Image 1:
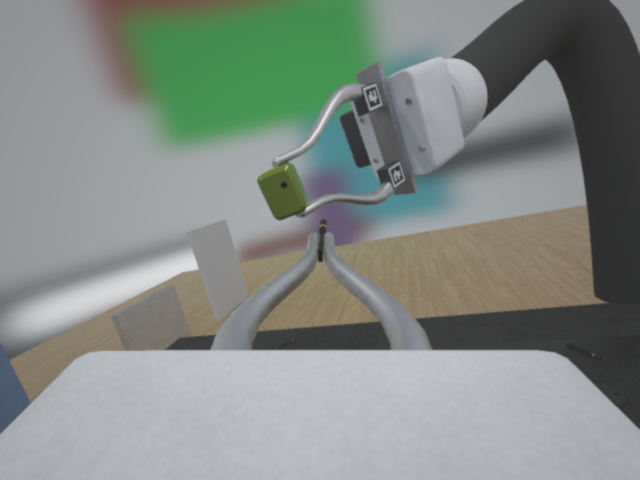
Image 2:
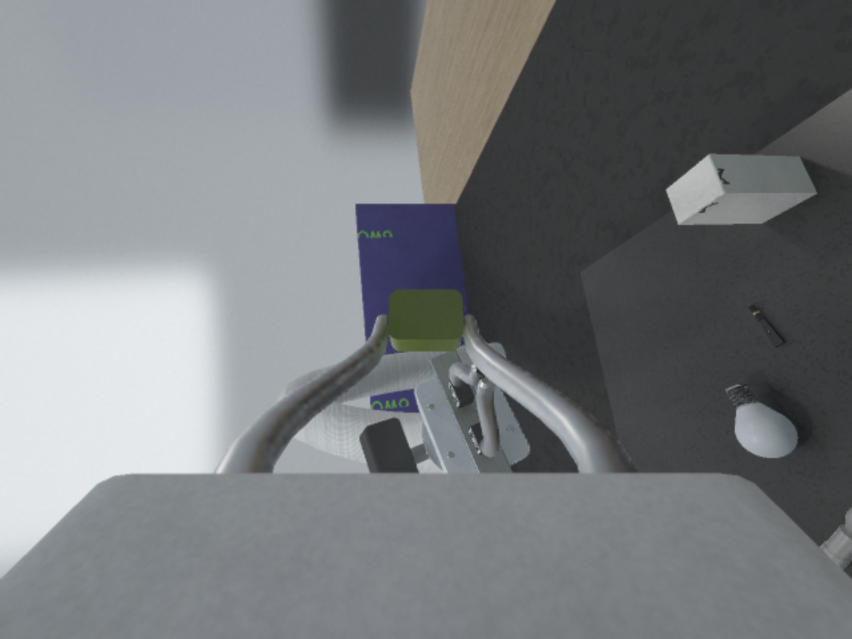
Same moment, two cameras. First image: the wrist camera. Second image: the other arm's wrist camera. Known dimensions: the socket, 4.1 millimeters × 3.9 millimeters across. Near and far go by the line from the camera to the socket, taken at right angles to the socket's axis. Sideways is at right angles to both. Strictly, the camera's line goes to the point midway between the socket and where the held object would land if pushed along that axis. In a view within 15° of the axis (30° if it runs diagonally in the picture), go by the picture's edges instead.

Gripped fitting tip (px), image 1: (323, 221)
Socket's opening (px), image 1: (284, 185)
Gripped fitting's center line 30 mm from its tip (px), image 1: (320, 255)
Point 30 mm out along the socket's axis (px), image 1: (273, 198)
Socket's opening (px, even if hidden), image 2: (415, 337)
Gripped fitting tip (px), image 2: (480, 369)
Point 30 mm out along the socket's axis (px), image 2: (417, 359)
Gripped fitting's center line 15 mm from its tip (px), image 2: (483, 375)
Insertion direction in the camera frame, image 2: [0.00, -0.40, -0.92]
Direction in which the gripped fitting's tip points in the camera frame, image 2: [-0.22, -0.29, -0.93]
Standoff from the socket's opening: 2.9 mm
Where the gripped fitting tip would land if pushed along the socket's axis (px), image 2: (481, 367)
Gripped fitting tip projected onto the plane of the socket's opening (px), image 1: (323, 220)

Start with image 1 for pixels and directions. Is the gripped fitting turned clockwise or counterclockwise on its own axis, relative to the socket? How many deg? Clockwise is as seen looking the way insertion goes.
Can't tell exactly from this view: somewhere between 46 deg clockwise and 12 deg clockwise. A closer look or another angle would help.

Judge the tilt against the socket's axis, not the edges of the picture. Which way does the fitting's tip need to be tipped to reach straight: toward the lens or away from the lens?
Away from the lens, by 13°.

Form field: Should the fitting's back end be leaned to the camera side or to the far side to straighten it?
The back end should be leaned 13° to the camera side.

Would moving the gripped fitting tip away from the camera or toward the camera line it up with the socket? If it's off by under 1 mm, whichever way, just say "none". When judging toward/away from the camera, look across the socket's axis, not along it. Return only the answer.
Toward

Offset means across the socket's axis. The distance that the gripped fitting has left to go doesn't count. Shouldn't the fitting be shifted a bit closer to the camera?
Yes
